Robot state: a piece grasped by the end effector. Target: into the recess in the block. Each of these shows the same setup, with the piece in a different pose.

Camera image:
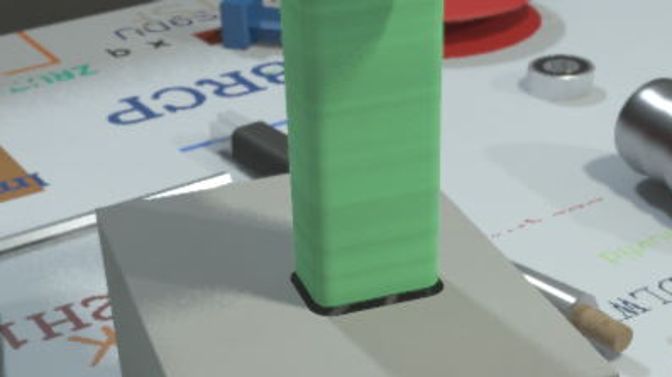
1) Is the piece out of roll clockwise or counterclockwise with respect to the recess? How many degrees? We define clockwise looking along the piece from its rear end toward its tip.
0°

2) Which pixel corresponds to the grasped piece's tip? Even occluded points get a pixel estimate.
(366, 278)

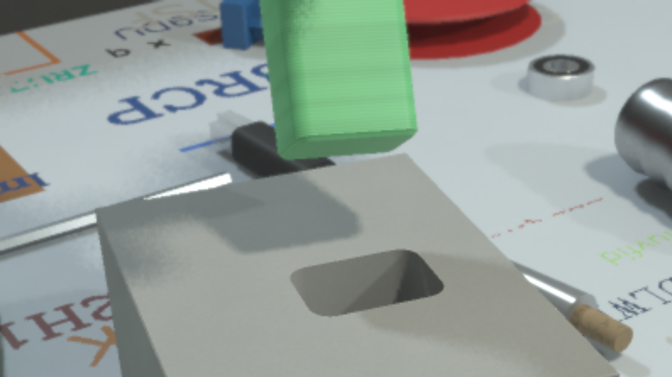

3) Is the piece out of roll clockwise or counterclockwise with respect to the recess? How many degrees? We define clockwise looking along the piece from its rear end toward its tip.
0°

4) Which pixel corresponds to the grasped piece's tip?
(347, 147)

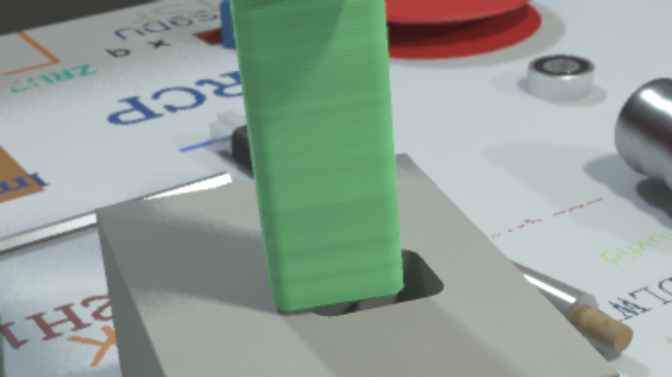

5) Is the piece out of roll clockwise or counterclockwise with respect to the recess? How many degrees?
Clockwise, 10°

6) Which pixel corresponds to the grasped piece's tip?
(334, 284)

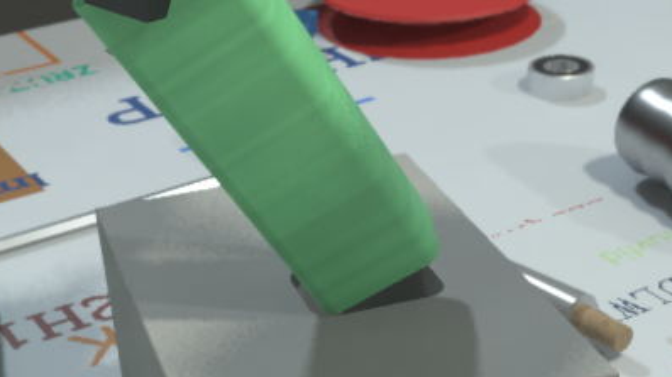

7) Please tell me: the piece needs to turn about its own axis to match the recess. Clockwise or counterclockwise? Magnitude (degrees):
Counterclockwise, 15°

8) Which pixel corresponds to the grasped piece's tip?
(379, 262)
